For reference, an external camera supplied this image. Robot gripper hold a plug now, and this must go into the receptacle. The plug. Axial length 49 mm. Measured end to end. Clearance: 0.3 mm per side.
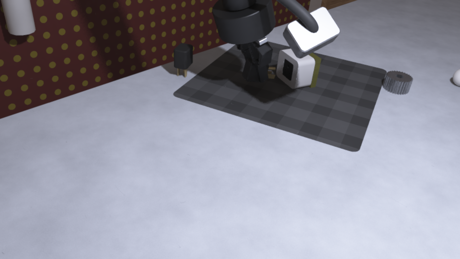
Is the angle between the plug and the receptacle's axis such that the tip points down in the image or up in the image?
down

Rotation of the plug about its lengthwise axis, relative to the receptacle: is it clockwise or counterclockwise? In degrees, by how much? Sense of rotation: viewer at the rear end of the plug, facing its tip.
Hard to tell from this view: somewhere between 5° clockwise and 36° counterclockwise. A closer look or another angle would help.

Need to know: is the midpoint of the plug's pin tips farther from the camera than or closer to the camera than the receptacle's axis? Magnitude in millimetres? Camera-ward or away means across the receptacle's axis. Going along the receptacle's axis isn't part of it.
Hard to tell from this view: probably between 8.0 mm closer and 4.0 mm farther. A closer look or another angle would help.
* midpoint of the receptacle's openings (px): (287, 69)
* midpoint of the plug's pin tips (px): (273, 72)
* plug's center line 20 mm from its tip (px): (262, 71)
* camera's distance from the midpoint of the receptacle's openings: 66.6 cm
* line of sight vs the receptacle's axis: 57°
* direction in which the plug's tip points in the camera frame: [0.92, 0.02, 0.40]
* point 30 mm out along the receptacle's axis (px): (272, 72)
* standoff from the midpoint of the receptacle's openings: 25.4 mm
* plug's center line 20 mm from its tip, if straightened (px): (263, 74)
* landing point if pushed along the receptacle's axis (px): (287, 69)
